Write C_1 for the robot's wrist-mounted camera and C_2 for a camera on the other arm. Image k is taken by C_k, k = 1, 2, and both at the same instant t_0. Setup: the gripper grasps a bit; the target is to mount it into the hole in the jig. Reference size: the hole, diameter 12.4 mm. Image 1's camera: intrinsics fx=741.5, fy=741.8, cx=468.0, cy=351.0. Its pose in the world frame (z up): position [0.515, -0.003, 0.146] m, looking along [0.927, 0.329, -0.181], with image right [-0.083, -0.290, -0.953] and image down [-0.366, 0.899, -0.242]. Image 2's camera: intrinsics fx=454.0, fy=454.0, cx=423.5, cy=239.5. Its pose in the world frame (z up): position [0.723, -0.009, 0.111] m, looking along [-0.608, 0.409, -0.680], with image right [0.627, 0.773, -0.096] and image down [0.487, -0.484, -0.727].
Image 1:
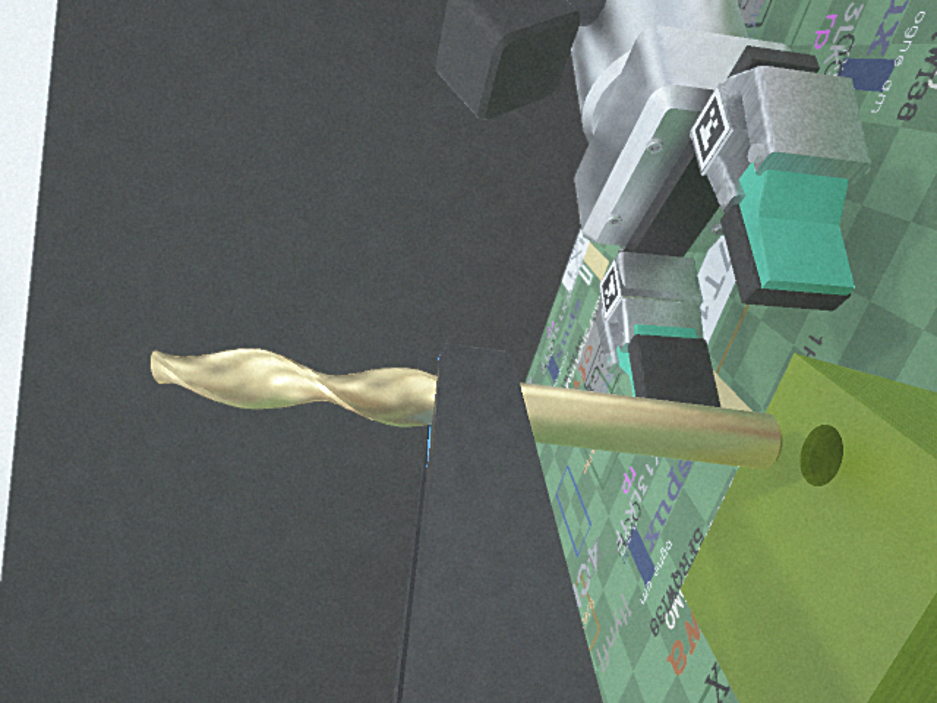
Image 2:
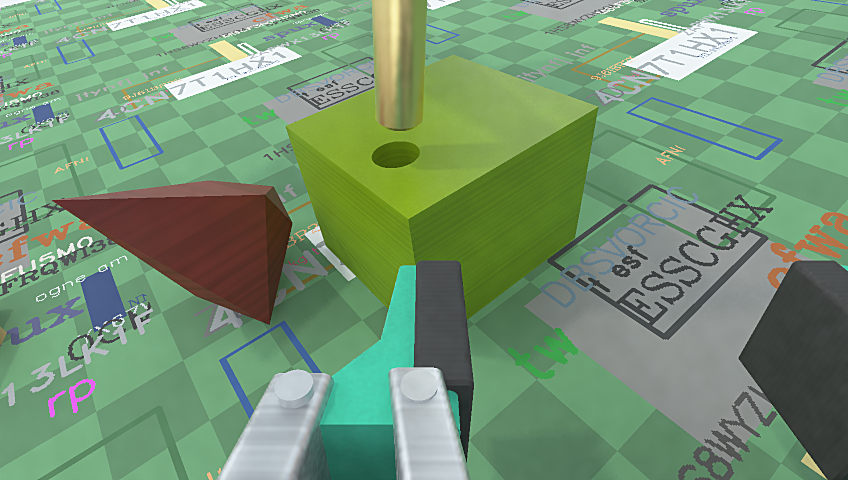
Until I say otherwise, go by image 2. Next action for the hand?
Tilt the bit's tail end 8° left and 2° closer to the camera, pivoting on its leading end. Shift the bit 2.1 mm left and 1.7 mm farther from the camera. Then push it straight in.

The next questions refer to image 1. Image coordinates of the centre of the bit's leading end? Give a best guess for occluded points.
(770,442)

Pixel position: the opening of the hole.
(820,455)

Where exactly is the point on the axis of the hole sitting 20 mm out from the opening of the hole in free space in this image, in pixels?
(730,432)

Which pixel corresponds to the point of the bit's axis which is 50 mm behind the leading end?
(523,411)

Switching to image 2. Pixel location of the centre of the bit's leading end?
(399,122)

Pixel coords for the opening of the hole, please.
(395,154)

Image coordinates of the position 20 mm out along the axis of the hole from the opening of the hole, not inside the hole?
(383,77)

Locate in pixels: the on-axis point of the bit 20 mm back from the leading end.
(399,33)

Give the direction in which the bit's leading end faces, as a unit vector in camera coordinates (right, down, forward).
[-0.04, 0.77, 0.64]

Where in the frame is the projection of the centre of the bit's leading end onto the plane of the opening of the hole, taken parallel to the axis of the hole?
(404,156)

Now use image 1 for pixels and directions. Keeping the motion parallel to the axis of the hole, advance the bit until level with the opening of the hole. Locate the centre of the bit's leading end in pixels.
(812,452)
